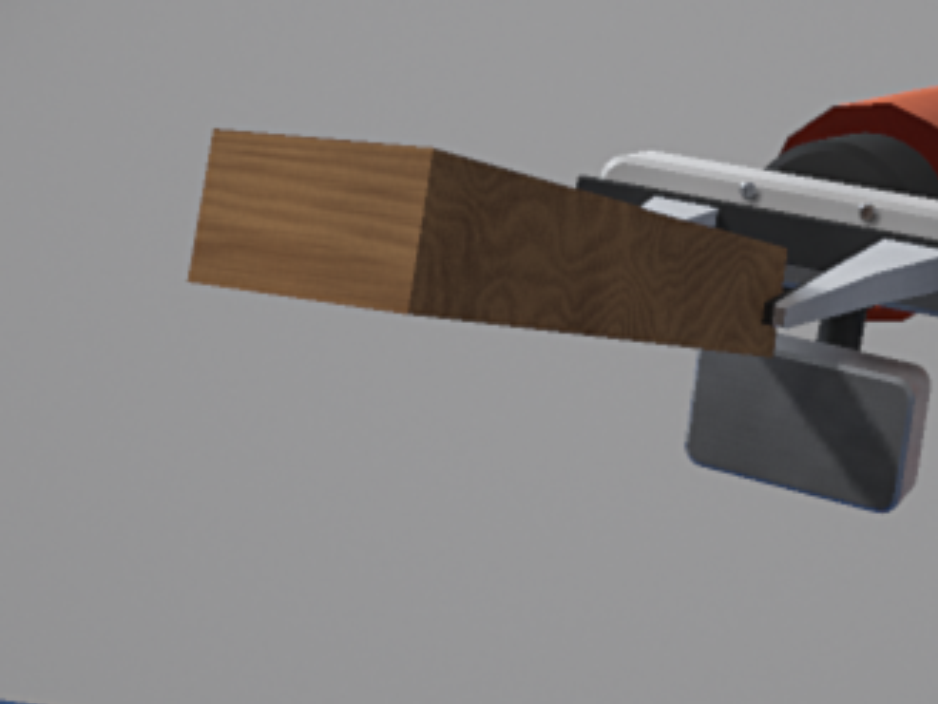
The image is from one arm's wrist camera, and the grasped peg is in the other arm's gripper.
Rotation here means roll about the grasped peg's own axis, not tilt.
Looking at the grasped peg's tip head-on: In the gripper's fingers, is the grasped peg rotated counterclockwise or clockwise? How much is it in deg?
counterclockwise, 4°
